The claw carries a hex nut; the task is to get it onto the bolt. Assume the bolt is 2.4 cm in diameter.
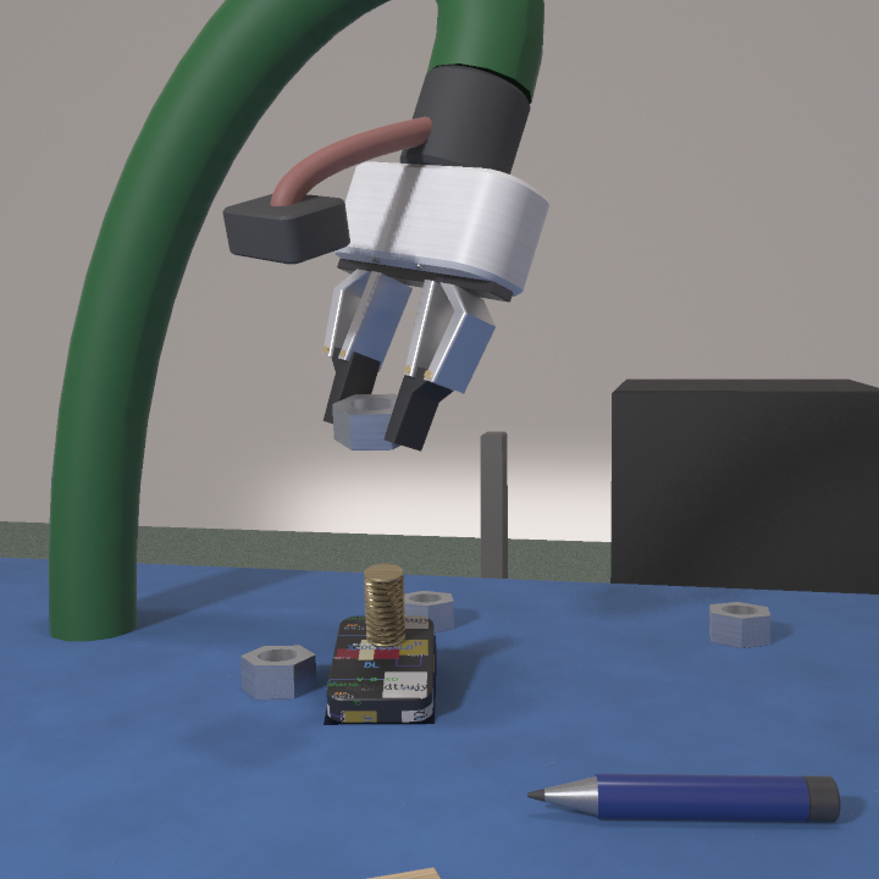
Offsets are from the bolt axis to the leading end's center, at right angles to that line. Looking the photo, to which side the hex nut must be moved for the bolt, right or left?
Right
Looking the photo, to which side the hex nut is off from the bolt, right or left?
Left
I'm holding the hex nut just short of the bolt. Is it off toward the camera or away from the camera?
It's off toward the camera.
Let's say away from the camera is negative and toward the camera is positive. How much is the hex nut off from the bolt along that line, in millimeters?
+8 mm
